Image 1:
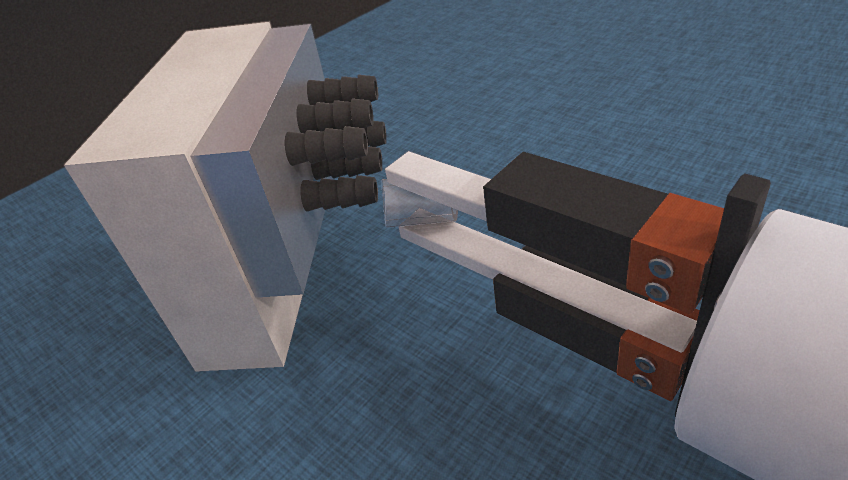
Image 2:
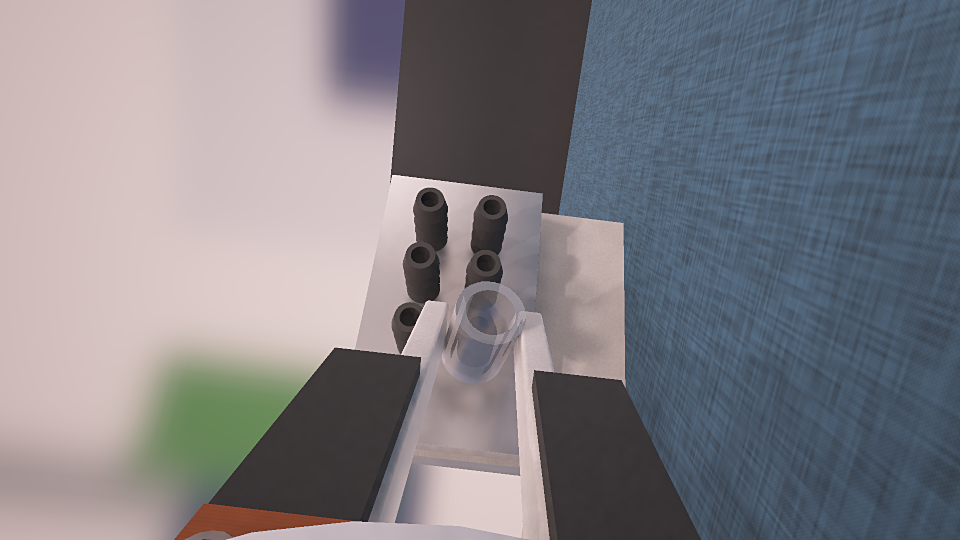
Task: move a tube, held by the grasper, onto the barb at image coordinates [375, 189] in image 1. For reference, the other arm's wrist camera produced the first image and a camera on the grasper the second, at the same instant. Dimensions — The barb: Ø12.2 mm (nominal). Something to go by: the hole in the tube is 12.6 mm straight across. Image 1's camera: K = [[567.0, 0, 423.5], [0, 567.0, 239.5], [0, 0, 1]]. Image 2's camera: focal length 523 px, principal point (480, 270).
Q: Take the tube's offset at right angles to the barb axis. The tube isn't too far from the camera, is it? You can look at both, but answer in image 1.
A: No, it isn't.
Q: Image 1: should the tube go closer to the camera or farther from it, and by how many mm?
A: farther from the camera, 9 mm
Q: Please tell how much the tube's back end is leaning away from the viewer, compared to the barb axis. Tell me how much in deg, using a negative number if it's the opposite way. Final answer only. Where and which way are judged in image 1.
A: 11.9
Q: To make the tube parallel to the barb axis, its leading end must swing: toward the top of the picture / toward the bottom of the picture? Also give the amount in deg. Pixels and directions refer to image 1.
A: 0.3 degrees up
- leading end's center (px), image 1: (383, 203)
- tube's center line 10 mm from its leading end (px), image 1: (411, 201)
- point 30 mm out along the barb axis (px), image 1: (454, 183)
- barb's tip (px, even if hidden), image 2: (478, 325)
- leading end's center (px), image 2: (472, 355)
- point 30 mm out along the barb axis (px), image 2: (486, 286)
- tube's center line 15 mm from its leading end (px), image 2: (482, 331)
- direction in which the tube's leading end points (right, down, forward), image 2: [-0.19, 0.55, 0.81]
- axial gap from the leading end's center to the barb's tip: 4 mm
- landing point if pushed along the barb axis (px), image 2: (471, 359)
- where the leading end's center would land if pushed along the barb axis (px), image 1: (372, 204)
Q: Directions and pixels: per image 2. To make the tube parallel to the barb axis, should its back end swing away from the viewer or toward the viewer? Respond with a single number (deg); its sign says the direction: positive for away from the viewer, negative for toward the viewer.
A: -10.3
